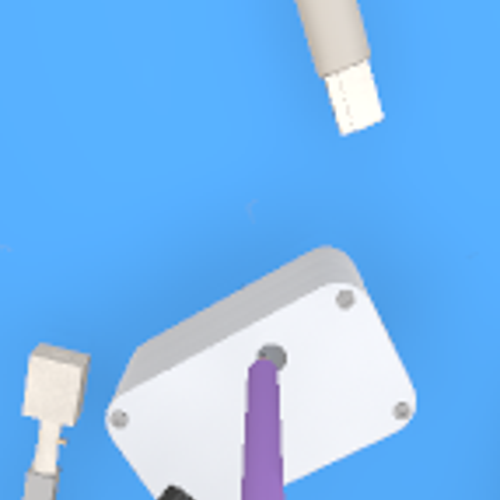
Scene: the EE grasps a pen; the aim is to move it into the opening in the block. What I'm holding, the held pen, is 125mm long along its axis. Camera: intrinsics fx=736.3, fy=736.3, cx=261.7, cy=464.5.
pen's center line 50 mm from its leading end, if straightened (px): (262, 439)
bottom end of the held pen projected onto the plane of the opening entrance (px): (263, 355)
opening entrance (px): (271, 358)
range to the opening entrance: 19.5 cm
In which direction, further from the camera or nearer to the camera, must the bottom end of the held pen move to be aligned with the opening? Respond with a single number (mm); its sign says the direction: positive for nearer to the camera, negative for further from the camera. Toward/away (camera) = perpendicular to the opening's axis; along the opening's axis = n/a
-1
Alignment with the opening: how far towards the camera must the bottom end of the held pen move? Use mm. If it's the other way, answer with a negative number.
-1
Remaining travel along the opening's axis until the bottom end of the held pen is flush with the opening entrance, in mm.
Unclear at this size: probably 0 to 10 mm. A closer look would help.
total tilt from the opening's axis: 0°
